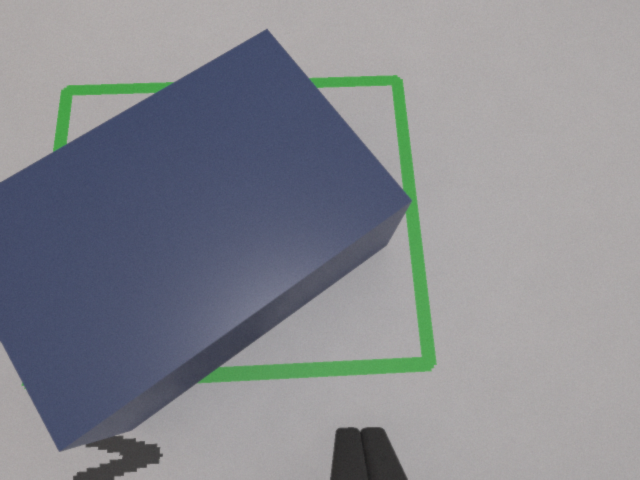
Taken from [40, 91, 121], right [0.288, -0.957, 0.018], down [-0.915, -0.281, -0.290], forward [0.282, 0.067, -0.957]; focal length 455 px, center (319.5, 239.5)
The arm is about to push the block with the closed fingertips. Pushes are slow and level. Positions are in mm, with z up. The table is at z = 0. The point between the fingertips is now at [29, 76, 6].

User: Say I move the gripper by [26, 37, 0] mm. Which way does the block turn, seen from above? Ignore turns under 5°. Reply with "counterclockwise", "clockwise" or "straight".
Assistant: straight

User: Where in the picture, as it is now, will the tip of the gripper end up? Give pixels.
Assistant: [245, 290]

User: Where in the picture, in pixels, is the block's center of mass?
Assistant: [197, 234]

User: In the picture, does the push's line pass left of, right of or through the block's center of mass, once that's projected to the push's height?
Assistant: Through it

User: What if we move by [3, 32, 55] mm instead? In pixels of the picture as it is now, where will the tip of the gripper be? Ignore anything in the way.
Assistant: [159, 401]
